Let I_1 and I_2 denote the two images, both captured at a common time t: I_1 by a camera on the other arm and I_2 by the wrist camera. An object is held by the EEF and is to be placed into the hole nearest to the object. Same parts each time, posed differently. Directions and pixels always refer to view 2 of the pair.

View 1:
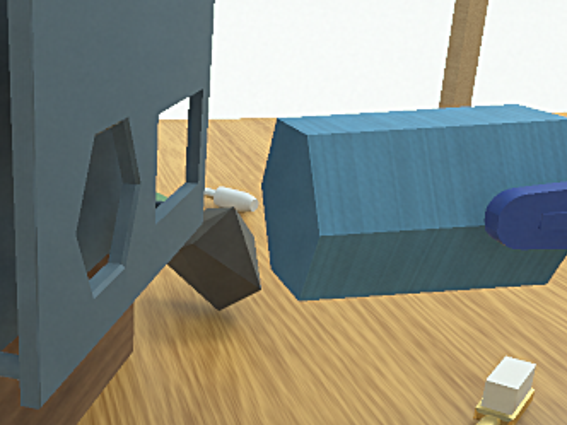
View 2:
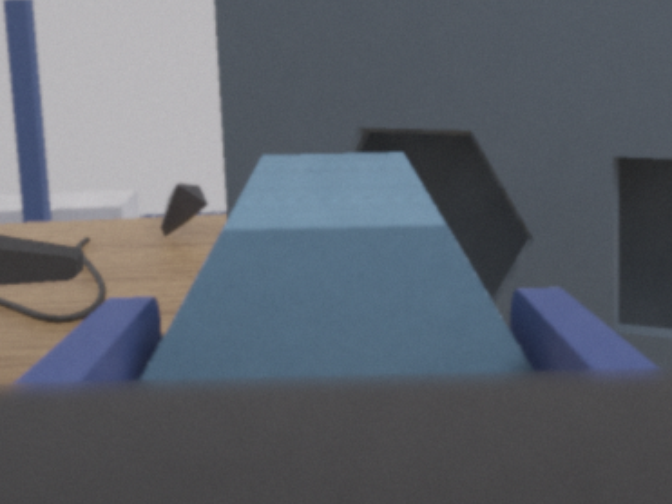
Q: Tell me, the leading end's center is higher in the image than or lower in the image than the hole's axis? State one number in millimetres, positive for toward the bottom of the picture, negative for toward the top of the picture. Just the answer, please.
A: -3.3

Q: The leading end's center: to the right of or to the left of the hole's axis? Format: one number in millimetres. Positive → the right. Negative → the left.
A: 2.5
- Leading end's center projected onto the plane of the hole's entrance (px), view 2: (429, 214)
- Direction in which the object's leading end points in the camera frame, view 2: [-0.01, -0.11, 0.99]

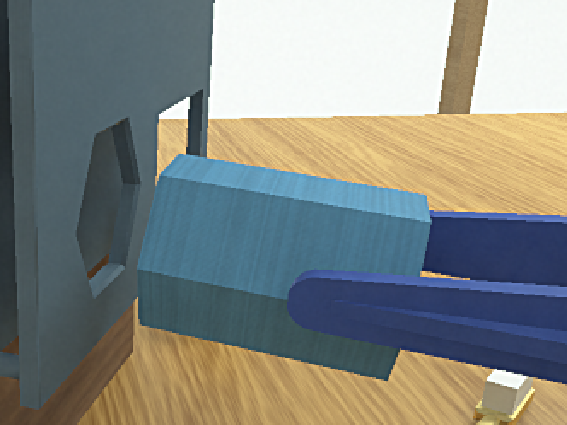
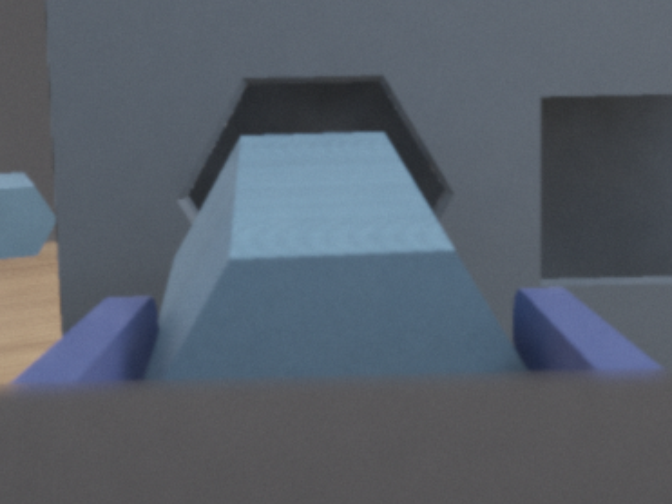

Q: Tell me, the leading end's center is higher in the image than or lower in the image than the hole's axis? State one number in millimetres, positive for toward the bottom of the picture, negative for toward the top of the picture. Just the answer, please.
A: 6.1

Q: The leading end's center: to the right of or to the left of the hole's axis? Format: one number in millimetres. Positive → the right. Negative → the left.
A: 0.0
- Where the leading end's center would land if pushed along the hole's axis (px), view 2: (316, 235)
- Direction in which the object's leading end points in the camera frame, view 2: [-0.08, -0.20, 0.98]

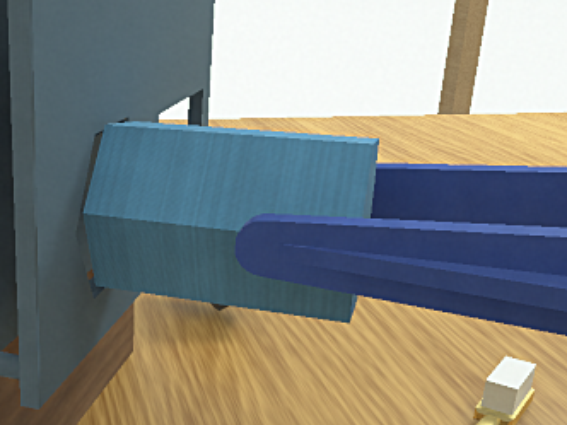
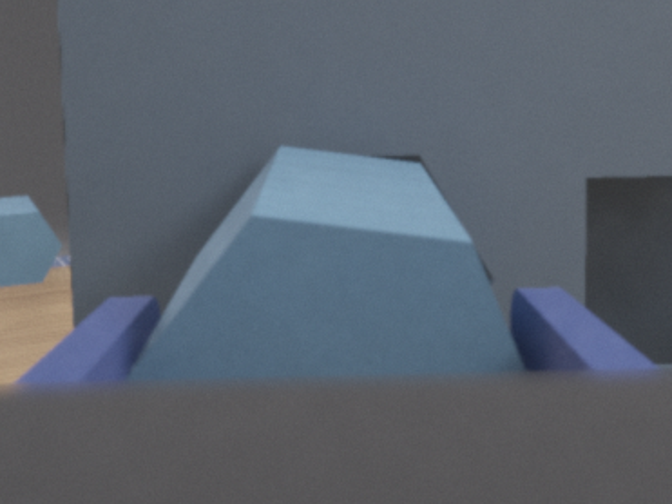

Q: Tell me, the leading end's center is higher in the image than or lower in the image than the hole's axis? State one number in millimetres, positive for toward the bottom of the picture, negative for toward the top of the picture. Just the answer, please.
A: -1.9

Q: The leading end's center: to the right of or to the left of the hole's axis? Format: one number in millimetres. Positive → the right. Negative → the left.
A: -1.8
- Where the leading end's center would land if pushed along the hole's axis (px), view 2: (335, 270)
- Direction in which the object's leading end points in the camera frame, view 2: [-0.01, -0.11, 0.99]

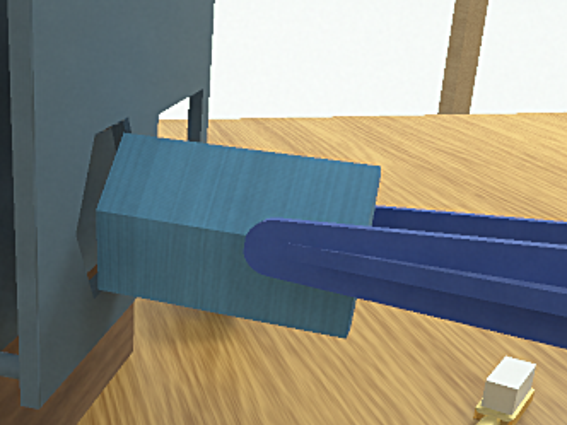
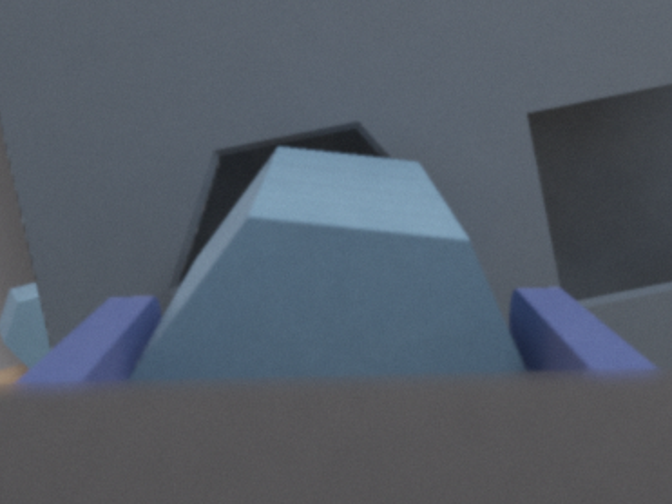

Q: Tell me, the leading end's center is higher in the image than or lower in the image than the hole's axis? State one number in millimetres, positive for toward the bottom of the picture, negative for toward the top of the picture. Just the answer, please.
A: 1.5

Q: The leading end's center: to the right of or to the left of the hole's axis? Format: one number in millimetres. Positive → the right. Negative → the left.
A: 3.4
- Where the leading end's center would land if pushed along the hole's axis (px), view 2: (335, 270)
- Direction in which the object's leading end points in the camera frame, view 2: [-0.01, -0.11, 0.99]
